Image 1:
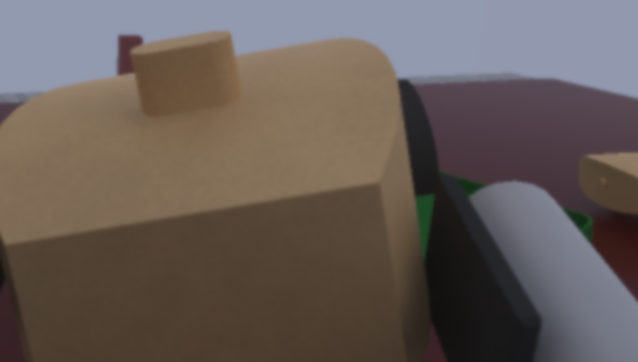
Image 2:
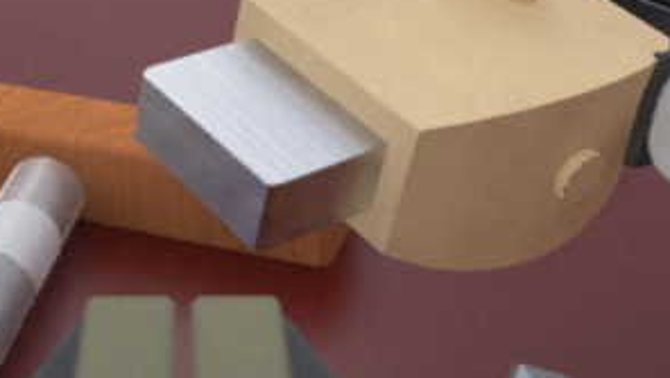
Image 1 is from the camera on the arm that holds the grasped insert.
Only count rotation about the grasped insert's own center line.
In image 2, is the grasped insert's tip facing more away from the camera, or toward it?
toward
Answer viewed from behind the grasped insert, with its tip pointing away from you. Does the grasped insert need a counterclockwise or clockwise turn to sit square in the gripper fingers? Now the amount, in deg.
clockwise, 12°
